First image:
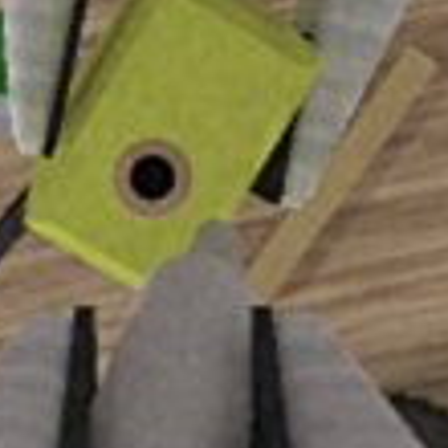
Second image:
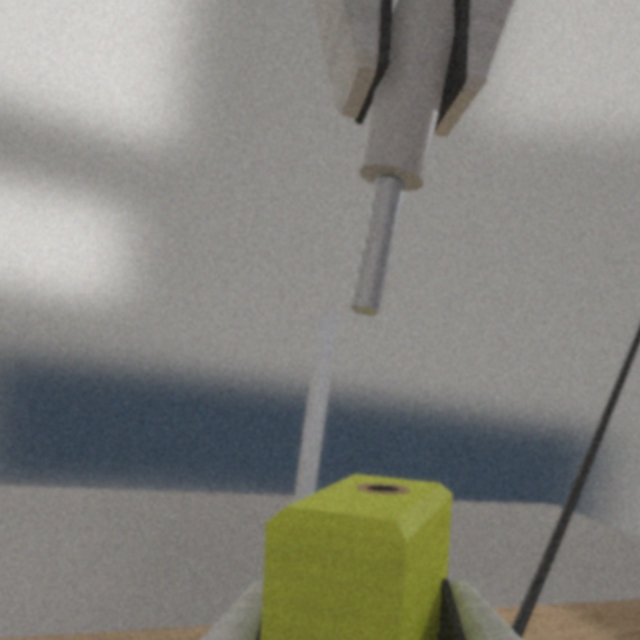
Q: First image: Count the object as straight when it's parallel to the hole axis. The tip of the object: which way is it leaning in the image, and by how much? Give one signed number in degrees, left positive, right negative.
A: -9°
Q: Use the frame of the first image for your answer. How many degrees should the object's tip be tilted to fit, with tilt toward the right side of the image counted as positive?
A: -9°
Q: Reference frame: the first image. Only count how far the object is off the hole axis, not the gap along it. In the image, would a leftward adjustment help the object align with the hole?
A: Yes
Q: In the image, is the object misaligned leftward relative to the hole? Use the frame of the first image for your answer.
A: No
